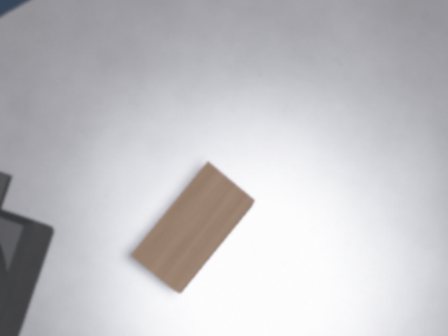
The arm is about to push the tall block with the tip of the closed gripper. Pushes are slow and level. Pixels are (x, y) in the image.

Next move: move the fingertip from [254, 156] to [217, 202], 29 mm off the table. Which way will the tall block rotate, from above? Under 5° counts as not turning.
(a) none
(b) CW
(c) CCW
a

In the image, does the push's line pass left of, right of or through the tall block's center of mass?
Through it

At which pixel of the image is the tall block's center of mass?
[194, 230]

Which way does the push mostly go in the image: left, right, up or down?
down
